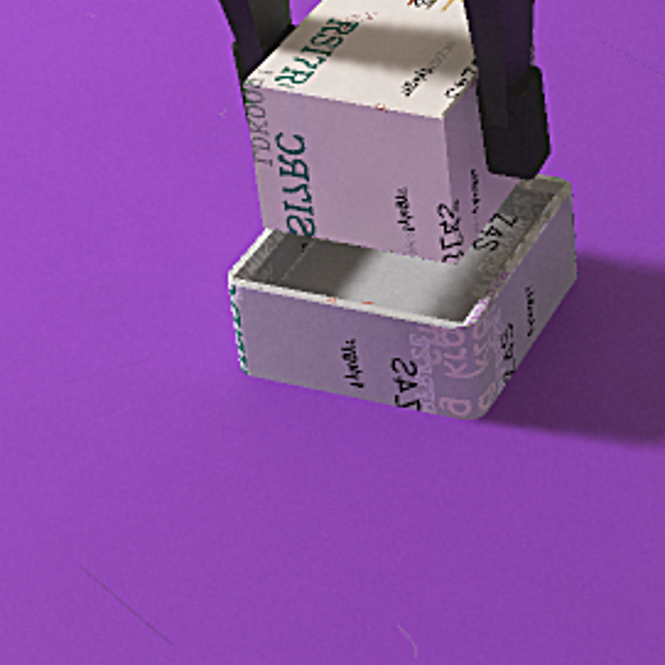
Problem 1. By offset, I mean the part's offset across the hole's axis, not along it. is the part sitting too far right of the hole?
yes
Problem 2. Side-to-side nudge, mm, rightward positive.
-1.2 mm
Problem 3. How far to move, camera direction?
2.2 mm toward the camera.
